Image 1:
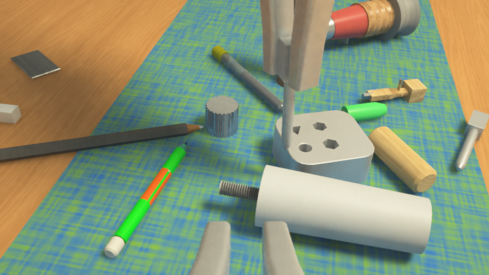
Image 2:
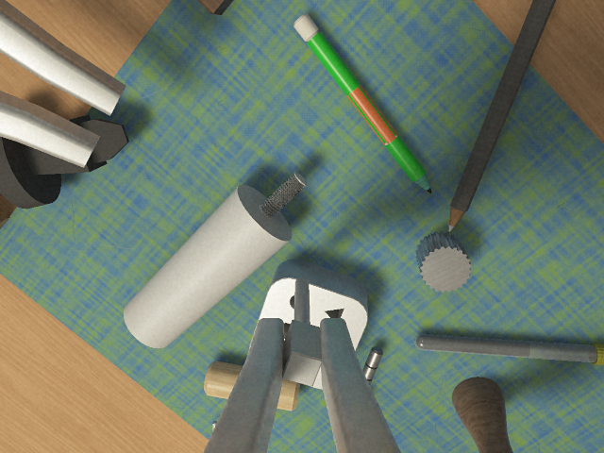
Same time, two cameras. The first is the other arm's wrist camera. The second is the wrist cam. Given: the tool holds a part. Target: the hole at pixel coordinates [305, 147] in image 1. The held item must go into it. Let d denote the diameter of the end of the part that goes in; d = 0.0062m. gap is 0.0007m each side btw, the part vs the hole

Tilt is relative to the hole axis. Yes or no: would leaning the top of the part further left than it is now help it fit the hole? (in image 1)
no
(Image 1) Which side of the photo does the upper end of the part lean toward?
The left.
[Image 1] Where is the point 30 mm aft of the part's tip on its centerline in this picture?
(288,103)
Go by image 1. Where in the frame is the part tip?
(286,149)
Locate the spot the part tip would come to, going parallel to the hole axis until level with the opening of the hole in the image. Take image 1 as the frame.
(285,152)
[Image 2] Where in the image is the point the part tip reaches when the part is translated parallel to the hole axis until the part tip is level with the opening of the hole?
(302,277)
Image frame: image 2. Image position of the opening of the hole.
(298,302)
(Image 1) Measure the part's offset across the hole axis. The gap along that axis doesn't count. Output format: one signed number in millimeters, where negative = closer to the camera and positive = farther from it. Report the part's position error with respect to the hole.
-7
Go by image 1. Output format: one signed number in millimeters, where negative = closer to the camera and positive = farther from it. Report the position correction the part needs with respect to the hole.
7
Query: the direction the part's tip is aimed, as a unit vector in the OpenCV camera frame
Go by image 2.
[0.00, -0.34, 0.94]
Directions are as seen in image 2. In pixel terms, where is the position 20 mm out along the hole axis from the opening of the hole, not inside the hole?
(293,324)
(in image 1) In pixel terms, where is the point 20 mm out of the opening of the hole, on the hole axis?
(309,120)
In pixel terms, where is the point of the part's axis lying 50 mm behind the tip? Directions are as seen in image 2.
(302,342)
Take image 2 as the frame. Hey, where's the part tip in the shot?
(302,279)
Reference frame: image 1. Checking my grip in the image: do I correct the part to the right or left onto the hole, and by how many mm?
Right, 11 mm
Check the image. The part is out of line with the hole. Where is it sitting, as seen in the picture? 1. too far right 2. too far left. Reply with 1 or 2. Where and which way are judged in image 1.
2
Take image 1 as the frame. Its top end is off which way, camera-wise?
Away from the camera.
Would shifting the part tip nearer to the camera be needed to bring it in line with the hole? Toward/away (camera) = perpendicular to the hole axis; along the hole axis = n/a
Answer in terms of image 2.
no
